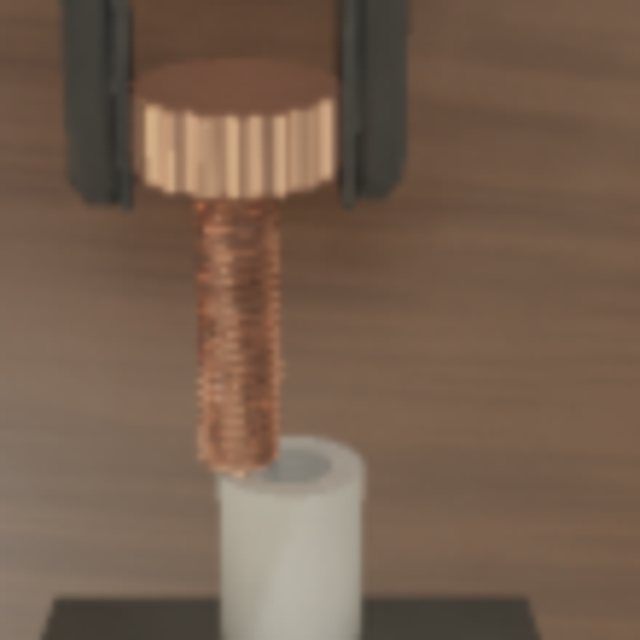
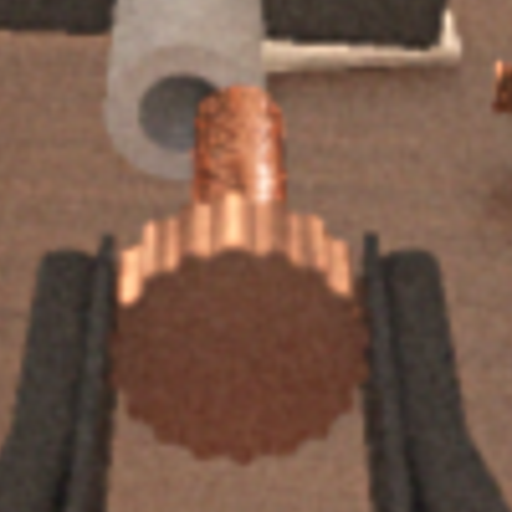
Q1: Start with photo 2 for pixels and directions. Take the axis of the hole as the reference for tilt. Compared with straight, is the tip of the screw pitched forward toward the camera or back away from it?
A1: The tip is pitched back away from the camera.
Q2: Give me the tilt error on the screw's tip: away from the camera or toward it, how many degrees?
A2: Away from the camera, 5°
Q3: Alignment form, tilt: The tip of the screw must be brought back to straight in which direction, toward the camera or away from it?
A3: The tip must be brought back 5° toward the camera.
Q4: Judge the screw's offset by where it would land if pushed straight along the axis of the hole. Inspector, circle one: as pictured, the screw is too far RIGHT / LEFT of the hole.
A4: Right
